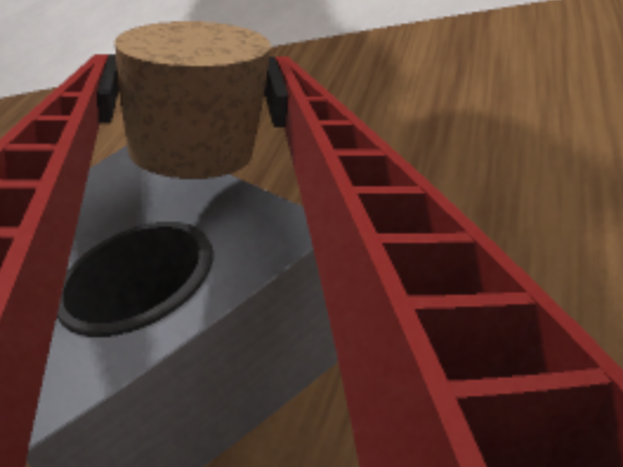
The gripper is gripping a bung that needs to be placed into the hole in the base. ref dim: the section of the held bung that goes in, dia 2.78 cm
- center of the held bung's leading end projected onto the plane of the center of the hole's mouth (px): (208, 193)

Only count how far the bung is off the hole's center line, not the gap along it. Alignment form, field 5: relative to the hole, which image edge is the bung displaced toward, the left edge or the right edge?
Right edge
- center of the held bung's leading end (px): (190, 150)
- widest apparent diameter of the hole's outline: 148 px
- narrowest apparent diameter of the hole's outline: 78 px
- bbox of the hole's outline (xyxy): [62, 226, 199, 323]
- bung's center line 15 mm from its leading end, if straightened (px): (163, 86)

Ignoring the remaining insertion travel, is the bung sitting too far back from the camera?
Yes.
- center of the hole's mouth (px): (129, 272)

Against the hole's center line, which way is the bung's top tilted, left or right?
right
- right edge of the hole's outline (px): (197, 241)
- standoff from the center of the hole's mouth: 0.0106 m
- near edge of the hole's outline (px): (143, 313)
